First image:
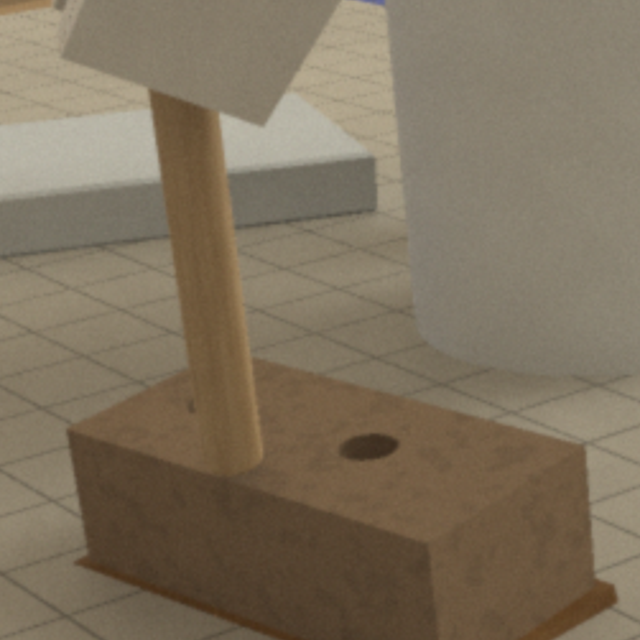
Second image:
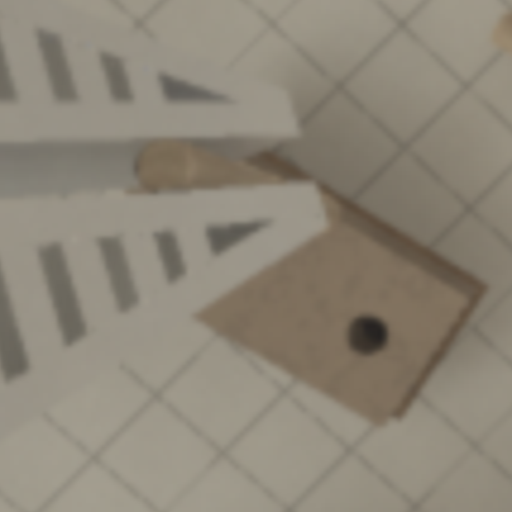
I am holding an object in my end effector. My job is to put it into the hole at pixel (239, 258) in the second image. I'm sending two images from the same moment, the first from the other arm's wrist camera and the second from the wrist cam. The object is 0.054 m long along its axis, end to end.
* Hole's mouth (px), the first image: (368, 447)
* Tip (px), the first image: (233, 462)
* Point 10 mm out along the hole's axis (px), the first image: (354, 333)
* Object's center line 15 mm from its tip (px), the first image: (210, 296)
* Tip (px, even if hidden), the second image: (321, 213)
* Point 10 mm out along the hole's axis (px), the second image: (216, 265)
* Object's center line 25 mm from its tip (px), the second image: (262, 196)
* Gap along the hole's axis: 2 mm
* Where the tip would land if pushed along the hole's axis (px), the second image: (323, 213)
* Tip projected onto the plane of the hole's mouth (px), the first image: (235, 480)

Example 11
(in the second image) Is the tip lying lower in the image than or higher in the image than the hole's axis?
Higher

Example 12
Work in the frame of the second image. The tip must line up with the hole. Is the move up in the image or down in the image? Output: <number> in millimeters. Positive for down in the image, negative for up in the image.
5

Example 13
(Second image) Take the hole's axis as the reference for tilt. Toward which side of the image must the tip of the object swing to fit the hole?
Left

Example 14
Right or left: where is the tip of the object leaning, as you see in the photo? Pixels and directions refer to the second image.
right

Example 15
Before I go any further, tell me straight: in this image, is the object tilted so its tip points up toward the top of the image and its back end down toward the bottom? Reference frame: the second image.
No

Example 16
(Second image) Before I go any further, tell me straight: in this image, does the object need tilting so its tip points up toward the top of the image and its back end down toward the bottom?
Yes
